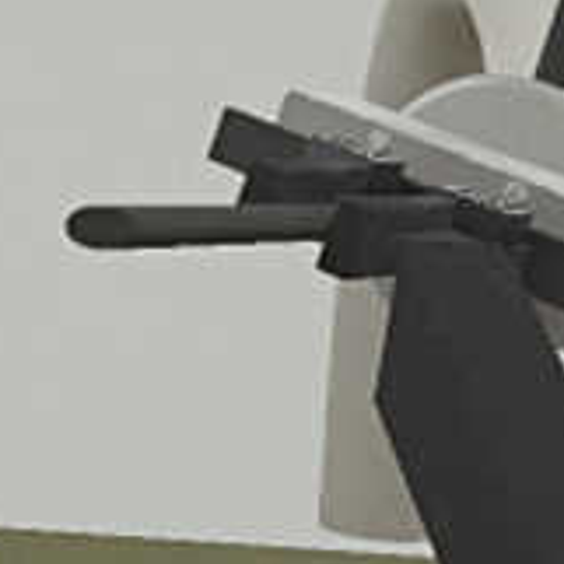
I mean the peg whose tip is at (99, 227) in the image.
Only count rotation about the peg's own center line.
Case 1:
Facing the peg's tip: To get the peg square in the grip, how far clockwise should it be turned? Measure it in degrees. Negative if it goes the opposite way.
19

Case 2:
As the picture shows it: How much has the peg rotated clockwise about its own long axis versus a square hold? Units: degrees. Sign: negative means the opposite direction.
-19
